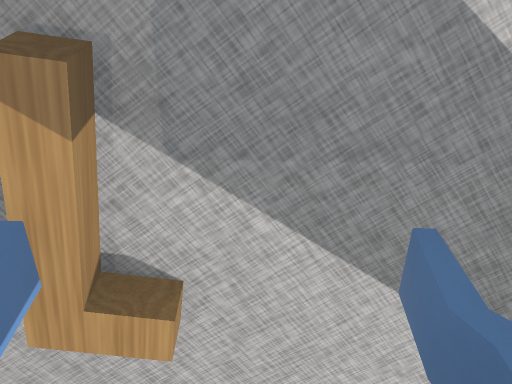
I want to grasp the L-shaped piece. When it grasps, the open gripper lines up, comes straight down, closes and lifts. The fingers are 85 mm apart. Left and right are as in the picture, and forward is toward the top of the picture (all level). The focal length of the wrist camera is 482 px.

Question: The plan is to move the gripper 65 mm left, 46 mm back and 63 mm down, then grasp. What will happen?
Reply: It's held firmly, and lifts cleanly.

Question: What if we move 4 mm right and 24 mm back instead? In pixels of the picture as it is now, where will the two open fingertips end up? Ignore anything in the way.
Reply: (69, 329) and (403, 336)
